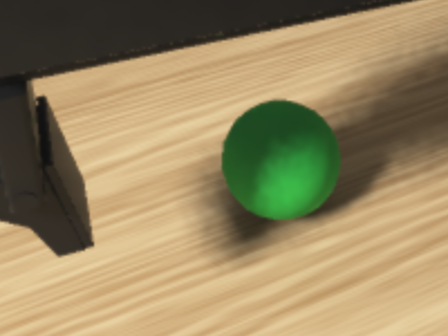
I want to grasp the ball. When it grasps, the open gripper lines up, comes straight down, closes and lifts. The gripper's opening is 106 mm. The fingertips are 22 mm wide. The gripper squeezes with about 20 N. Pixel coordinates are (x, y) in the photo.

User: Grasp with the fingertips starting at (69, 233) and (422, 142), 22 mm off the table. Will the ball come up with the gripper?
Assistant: Yes.
